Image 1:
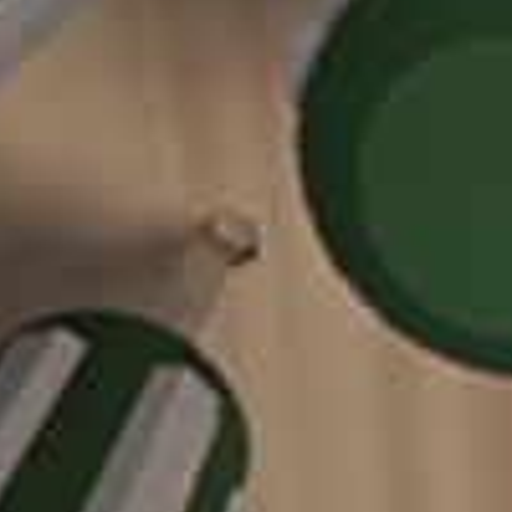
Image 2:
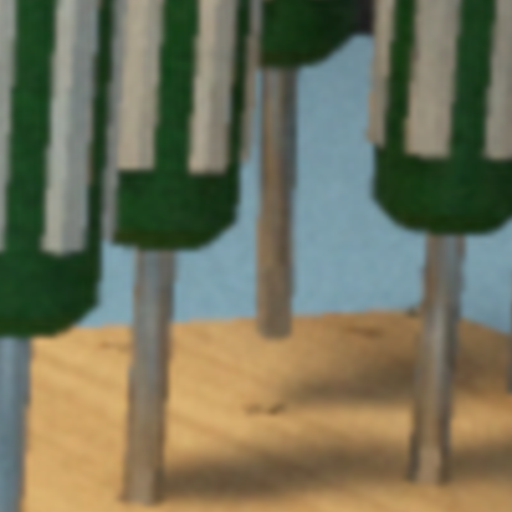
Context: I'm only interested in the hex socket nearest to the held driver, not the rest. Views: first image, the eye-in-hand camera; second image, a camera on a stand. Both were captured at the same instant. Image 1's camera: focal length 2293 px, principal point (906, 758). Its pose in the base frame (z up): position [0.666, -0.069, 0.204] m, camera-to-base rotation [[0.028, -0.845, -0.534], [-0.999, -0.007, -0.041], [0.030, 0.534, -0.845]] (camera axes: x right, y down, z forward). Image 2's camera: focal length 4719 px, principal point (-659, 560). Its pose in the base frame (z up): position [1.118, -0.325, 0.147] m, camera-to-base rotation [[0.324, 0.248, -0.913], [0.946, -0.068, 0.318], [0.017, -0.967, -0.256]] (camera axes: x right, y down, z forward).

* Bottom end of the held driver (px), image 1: (198, 266)
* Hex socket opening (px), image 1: (226, 242)
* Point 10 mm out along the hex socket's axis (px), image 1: (199, 283)
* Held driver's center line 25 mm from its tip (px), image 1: (147, 368)
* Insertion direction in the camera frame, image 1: [-0.03, -0.53, 0.84]
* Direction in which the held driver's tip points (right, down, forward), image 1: [-0.12, -0.48, 0.87]
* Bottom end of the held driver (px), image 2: (273, 336)
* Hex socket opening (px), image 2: (263, 408)
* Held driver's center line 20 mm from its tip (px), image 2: (276, 185)
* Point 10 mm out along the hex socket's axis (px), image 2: (268, 332)
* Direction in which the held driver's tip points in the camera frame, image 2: [0.05, 0.94, 0.34]
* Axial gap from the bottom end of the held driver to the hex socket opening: 9.7 mm
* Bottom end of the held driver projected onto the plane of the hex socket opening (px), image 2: (268, 410)
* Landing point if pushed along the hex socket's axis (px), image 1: (224, 227)
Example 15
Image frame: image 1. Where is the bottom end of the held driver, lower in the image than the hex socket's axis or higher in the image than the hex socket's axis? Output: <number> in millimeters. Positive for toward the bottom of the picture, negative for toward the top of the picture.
-1.3
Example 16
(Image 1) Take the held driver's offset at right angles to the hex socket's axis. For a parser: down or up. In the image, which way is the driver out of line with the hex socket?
up
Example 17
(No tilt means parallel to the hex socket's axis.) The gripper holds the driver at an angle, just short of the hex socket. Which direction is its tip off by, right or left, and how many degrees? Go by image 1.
Left, 5 degrees
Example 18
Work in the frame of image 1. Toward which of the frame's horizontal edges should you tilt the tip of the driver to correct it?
Toward the top edge
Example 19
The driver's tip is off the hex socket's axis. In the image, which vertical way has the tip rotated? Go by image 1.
Down
